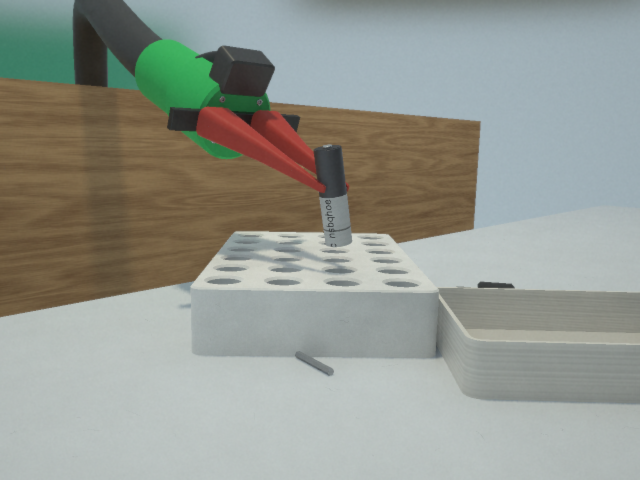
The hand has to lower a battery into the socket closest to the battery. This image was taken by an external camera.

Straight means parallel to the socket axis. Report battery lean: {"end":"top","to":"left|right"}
{"end":"top","to":"left"}
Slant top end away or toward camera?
away
